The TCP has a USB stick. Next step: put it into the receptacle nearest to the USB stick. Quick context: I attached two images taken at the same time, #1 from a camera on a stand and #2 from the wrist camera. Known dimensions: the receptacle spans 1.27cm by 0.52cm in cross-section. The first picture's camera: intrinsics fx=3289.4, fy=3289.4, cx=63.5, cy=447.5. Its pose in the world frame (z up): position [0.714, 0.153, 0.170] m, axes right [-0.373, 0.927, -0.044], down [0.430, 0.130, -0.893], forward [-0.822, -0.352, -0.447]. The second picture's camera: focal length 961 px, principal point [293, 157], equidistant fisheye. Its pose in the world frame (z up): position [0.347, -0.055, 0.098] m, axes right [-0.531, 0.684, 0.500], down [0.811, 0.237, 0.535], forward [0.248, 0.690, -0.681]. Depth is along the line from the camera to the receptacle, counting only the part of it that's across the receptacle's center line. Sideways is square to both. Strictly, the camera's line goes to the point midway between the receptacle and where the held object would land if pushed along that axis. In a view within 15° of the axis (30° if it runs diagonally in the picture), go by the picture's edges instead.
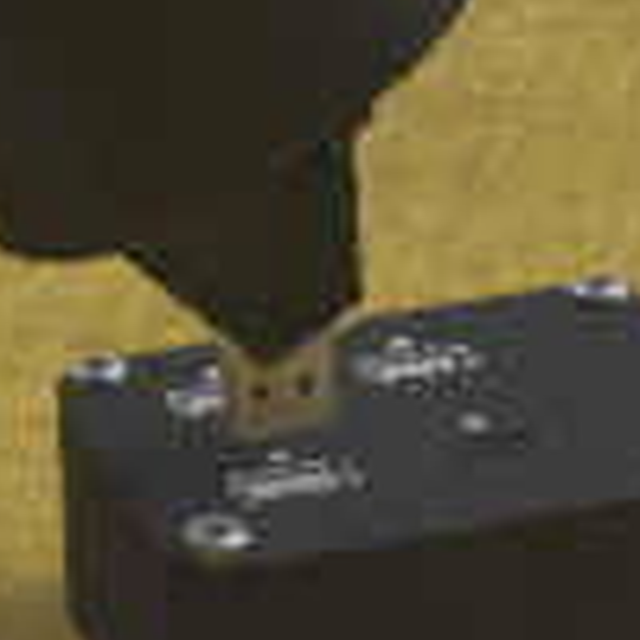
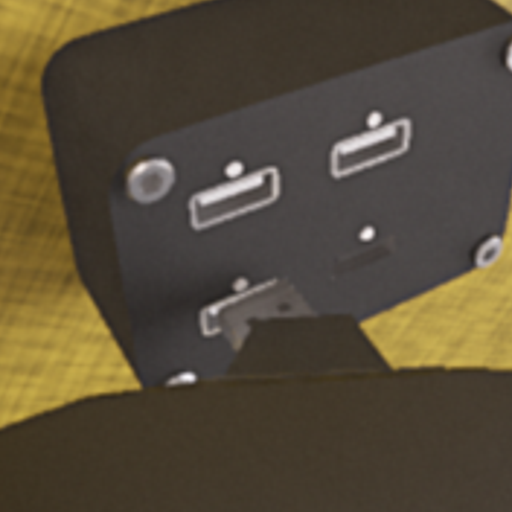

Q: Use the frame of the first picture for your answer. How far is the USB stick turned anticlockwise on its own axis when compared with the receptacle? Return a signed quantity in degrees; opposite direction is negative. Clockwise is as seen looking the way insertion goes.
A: +2.7

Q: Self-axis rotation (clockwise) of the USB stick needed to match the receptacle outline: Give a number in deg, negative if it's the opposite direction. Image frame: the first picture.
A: +2.7

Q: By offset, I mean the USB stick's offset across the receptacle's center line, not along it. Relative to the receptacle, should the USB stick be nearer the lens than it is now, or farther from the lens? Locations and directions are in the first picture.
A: Nearer

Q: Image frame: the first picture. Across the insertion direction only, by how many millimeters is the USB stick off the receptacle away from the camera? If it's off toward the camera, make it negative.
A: +4.8 mm

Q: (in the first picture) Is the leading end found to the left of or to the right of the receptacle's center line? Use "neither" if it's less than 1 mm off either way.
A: left

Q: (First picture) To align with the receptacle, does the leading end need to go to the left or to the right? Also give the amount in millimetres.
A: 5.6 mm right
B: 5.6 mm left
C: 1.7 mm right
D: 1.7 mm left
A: C
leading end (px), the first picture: [278, 427]
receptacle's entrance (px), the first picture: [294, 480]
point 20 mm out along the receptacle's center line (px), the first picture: [292, 314]
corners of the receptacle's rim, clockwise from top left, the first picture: [232, 479], [340, 461], [357, 481], [247, 500]
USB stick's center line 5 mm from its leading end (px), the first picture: [276, 386]
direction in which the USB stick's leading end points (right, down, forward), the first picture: [0.06, 0.91, 0.41]
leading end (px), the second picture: [251, 302]
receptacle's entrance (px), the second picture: [241, 307]
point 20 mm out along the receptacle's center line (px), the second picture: [305, 394]
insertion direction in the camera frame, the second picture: [-0.50, -0.54, 0.68]
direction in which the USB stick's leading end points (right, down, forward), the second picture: [-0.50, -0.50, 0.71]
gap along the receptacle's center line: 4.1 mm
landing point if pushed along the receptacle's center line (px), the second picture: [239, 285]
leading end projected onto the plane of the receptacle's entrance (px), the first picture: [278, 460]
